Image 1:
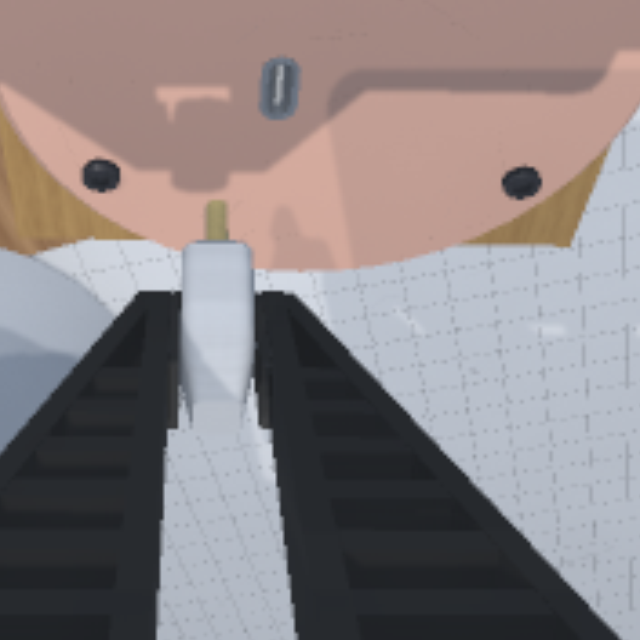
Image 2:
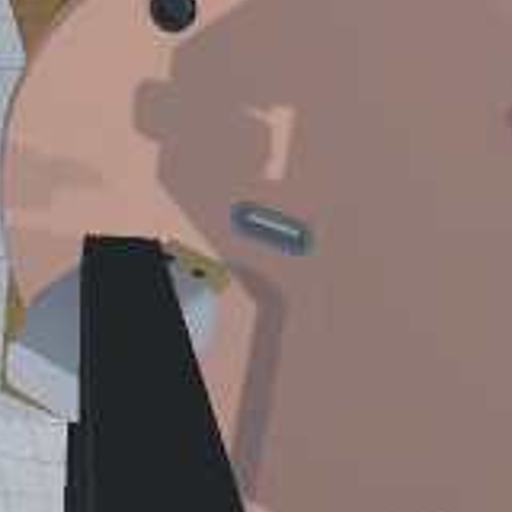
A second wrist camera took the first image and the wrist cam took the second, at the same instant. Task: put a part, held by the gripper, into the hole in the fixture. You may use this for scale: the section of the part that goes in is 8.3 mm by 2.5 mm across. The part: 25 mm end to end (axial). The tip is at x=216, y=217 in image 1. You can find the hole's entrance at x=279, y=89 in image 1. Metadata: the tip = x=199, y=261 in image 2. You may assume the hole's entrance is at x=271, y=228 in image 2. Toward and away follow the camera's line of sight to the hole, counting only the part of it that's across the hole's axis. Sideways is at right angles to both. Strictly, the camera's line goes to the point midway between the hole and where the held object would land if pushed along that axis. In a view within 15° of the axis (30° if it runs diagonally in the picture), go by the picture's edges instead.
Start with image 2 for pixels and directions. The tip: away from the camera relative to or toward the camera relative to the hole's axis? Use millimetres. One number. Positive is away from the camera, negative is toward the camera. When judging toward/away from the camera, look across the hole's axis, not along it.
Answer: -7

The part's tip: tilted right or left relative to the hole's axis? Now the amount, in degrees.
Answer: Right, 8 degrees

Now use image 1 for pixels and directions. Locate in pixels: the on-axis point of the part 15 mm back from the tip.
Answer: x=216, y=332

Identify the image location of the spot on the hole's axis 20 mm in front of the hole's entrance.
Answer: x=286, y=199

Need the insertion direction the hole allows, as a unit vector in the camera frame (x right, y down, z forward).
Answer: [-0.01, -0.73, 0.68]

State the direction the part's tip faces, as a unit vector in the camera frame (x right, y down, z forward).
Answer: [-0.01, -0.83, 0.56]

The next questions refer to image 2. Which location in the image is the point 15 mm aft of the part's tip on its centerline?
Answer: x=112, y=329

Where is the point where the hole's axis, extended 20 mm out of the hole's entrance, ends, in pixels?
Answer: x=203, y=313

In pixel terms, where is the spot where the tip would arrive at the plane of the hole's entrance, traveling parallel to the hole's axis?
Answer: x=279, y=167

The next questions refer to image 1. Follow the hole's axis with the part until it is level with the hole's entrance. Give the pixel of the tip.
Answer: x=216, y=90
